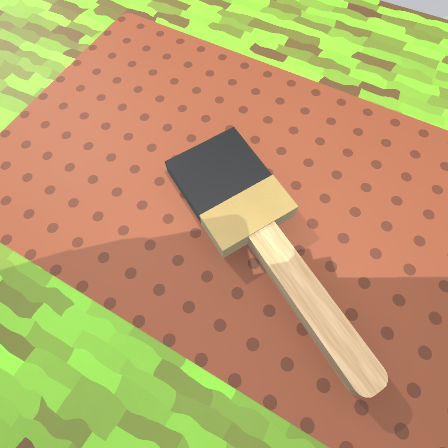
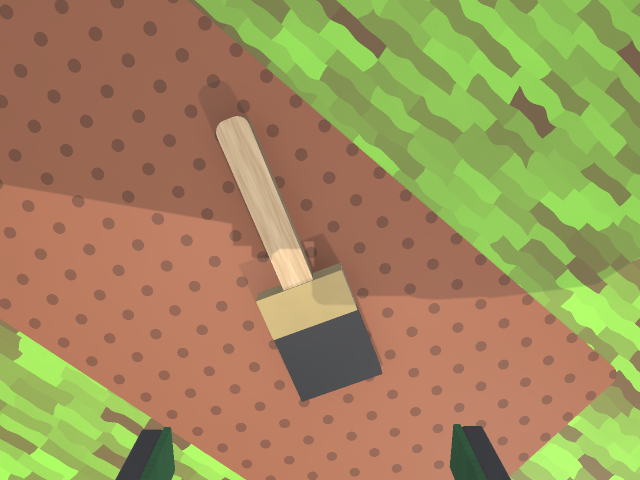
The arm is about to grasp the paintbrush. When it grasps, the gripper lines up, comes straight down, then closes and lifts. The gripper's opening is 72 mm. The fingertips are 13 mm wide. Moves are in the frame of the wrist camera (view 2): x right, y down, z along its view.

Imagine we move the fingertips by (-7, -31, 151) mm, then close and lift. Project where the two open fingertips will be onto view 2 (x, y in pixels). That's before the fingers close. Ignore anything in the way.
(242, 279) and (366, 279)

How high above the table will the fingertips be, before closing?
5 mm

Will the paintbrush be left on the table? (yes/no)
no

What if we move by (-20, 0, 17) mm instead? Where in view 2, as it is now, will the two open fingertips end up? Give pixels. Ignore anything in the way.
(124, 422) and (368, 419)

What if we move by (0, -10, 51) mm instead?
(217, 360) and (412, 358)
